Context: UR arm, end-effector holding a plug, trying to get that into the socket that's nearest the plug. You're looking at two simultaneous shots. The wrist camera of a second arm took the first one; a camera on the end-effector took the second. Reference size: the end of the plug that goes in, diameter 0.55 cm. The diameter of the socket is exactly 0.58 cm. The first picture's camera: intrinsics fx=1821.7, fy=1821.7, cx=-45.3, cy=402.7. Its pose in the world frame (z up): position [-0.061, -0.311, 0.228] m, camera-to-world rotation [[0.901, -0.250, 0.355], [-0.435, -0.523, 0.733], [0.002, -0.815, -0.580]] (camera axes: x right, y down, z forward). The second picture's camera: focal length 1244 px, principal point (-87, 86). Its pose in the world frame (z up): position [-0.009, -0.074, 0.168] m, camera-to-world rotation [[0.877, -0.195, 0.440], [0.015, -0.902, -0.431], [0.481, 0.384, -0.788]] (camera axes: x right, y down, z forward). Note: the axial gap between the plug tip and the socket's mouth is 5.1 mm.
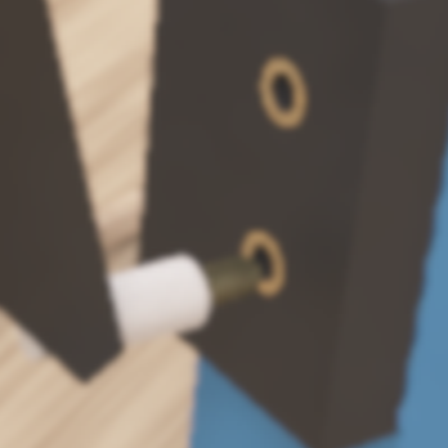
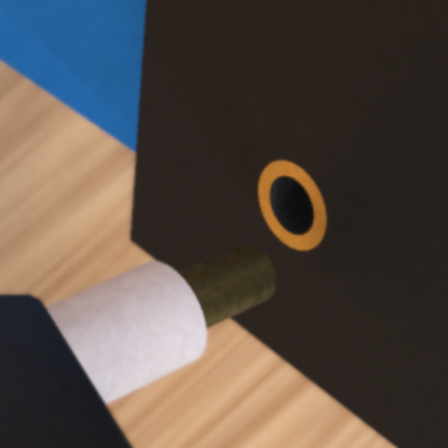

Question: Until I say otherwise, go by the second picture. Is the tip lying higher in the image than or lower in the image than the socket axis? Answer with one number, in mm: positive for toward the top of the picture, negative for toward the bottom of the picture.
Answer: -4.5
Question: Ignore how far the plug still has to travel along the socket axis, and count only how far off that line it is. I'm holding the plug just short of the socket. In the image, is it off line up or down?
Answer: down
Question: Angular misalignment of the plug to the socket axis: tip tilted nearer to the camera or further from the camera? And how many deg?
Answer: 0°
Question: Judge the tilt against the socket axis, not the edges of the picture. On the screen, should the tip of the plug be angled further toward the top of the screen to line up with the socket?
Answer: No
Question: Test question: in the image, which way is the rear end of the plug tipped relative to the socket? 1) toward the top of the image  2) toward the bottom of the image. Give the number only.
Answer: 2
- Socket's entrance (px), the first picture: (263, 262)
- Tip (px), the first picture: (252, 273)
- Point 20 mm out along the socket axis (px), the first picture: (142, 298)
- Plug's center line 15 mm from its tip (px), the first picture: (162, 299)
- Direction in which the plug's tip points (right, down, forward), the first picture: [0.86, -0.25, 0.43]
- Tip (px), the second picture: (260, 269)
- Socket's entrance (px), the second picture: (291, 205)
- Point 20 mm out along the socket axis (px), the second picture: (120, 267)
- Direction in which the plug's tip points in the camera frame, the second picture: [0.85, -0.28, 0.44]
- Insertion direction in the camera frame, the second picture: [0.88, -0.23, 0.42]
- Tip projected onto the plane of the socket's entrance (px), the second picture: (301, 253)
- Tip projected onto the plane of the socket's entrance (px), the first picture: (283, 264)
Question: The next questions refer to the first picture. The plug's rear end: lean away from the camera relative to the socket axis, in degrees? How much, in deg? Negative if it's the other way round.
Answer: -3
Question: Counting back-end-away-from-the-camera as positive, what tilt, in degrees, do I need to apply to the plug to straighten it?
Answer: 3 degrees
